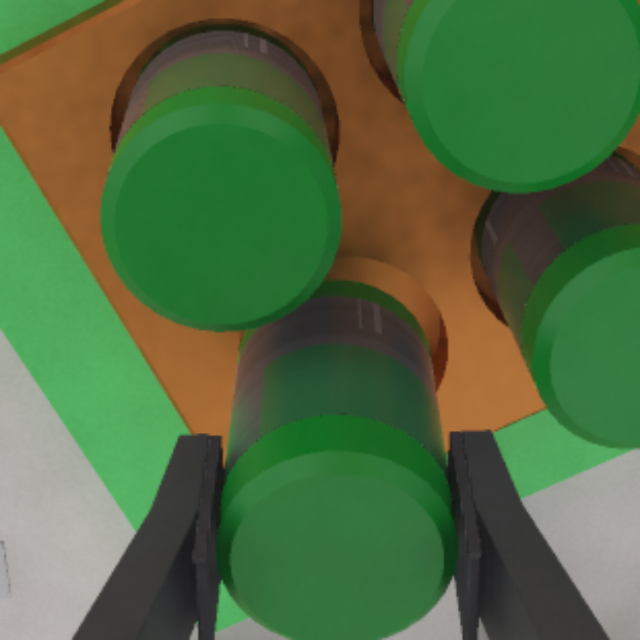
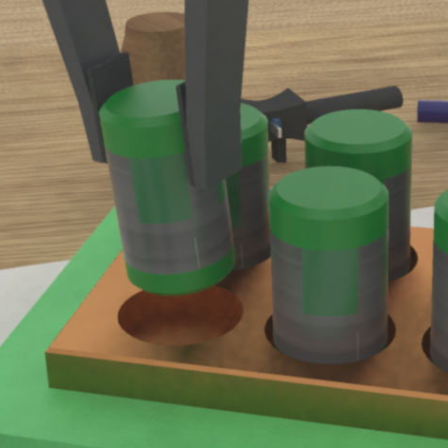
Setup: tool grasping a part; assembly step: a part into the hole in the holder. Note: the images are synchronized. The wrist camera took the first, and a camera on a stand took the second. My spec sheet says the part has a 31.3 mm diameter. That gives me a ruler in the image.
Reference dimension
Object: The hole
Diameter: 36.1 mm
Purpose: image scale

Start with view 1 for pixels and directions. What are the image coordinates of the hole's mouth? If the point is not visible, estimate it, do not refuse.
(343, 355)
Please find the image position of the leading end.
(334, 361)
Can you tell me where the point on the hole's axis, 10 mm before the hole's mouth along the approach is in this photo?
(348, 381)
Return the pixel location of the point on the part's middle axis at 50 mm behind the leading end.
(337, 547)
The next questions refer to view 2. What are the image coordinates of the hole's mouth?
(180, 312)
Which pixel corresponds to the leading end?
(182, 271)
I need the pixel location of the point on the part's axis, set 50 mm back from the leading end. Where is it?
(157, 109)
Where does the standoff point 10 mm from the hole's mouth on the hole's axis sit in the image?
(178, 281)
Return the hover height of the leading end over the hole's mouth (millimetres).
10.7 mm
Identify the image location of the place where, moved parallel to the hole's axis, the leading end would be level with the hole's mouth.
(184, 304)
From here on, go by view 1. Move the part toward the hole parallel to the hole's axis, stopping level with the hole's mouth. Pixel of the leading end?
(330, 334)
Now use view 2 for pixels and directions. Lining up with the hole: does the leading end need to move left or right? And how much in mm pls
left, 1.2 mm
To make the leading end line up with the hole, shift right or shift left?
left
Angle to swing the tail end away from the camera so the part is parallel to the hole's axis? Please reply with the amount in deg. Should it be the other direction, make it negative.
0
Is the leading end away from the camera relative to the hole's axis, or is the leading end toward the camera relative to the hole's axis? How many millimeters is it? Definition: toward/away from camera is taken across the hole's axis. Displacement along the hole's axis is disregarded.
away, 4.5 mm
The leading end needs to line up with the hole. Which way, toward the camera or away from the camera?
toward
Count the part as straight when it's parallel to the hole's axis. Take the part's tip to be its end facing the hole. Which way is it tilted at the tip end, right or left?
right
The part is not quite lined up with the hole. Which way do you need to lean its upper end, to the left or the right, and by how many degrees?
To the right, 4°
